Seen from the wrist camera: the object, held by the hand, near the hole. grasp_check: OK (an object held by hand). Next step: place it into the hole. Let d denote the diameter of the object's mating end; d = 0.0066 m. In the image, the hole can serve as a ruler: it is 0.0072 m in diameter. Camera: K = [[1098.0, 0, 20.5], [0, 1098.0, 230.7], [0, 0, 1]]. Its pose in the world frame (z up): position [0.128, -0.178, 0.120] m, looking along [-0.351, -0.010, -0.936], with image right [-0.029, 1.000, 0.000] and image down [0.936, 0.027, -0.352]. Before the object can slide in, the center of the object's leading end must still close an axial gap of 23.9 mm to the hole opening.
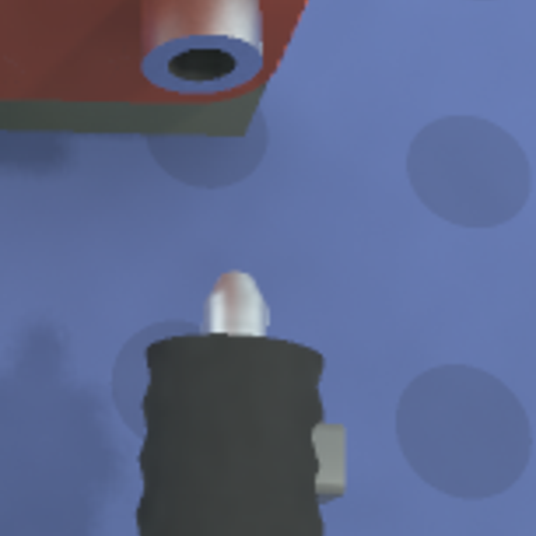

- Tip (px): (235, 277)
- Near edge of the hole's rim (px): (200, 48)
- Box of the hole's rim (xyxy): [168, 48, 234, 80]
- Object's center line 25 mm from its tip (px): (228, 521)
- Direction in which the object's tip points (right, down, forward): [0.10, -0.93, 0.35]
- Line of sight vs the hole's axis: 61°
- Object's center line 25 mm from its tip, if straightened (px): (246, 522)
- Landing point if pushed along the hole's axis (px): (227, 75)

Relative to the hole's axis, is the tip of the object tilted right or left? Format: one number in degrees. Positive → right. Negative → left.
4

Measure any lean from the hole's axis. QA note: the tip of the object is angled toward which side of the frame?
Right

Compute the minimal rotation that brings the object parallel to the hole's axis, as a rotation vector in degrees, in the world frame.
[0, 0, 4]

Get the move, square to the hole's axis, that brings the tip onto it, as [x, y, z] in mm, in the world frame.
[0.0, -3.2, 2.1]

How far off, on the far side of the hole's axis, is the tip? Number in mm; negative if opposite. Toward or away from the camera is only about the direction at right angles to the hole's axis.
3

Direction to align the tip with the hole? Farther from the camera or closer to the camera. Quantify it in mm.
Closer, 3 mm

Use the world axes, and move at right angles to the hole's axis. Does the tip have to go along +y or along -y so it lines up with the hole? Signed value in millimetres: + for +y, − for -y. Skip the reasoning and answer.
-3

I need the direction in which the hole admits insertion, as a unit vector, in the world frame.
[-1.00, 0.00, 0.00]
